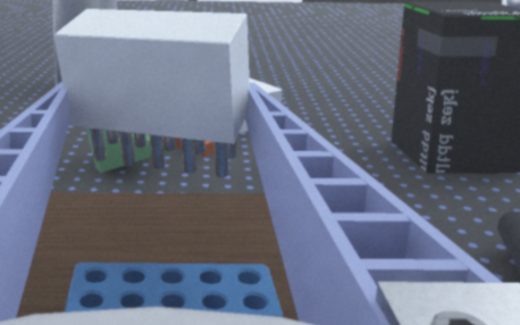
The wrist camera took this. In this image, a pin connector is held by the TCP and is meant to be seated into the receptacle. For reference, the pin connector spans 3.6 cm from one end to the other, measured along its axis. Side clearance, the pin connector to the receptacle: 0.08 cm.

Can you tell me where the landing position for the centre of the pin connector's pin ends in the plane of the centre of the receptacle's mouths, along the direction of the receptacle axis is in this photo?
(164, 208)

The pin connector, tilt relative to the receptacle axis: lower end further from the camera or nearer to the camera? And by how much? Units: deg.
11° further

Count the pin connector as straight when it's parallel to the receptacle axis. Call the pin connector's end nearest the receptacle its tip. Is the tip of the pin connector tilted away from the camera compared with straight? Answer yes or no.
yes

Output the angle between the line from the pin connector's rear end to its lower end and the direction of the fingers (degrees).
84

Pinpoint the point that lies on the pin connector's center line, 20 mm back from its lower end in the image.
(156, 85)

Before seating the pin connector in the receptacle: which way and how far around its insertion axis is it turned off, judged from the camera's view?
clockwise 20°

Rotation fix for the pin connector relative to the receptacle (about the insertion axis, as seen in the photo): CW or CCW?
CCW

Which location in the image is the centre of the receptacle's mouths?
(172, 287)

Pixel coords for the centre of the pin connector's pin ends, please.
(164, 156)

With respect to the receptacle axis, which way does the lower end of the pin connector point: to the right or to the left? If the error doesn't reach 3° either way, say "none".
Right

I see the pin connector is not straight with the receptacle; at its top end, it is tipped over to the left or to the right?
It is tipped to the left.

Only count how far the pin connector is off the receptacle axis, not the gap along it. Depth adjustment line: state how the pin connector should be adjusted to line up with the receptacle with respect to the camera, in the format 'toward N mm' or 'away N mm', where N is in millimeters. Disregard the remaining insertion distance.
toward 33 mm

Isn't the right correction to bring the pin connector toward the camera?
Yes

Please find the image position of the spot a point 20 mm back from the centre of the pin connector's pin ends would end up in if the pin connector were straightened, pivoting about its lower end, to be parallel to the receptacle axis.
(165, 79)

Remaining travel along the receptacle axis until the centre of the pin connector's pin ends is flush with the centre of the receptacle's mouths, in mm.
14 mm

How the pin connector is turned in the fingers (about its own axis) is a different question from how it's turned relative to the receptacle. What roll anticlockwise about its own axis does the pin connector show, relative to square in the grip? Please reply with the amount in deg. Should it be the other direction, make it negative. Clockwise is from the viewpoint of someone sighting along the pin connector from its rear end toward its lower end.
-20

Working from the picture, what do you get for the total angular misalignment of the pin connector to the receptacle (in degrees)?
12
